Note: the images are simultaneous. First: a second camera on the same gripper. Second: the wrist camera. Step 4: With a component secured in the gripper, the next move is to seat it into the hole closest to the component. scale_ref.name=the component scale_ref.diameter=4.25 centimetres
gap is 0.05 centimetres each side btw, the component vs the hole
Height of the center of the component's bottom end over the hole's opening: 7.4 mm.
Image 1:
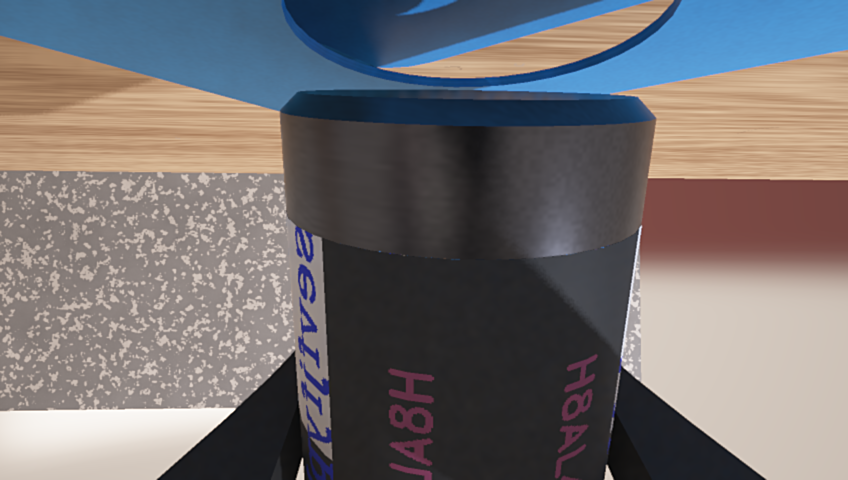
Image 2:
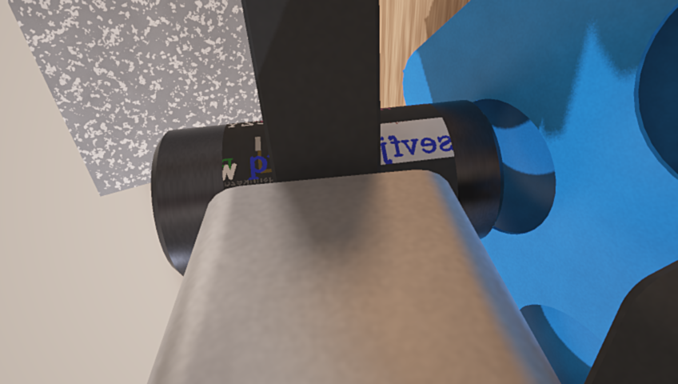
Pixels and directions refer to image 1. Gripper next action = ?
Tilt the component's tail end 2.3 degrees to the right and 19.1 degrees nearer to the camera, pivoting on its leading end. Shift the component 1.4 mm to the right and 1.4 mm nearer to the camera. Then guide it straight in.
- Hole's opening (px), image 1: (475, 25)
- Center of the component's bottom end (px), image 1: (463, 93)
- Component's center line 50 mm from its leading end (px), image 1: (451, 444)
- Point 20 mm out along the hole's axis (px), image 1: (475, 197)
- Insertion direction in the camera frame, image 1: [0.00, -1.00, 0.04]
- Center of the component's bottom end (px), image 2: (472, 169)
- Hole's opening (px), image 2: (493, 168)
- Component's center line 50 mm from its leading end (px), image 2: (310, 188)
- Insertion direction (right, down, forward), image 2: [0.89, -0.29, 0.35]
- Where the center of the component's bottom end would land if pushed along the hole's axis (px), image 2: (490, 162)
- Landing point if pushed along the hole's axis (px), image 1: (463, 31)
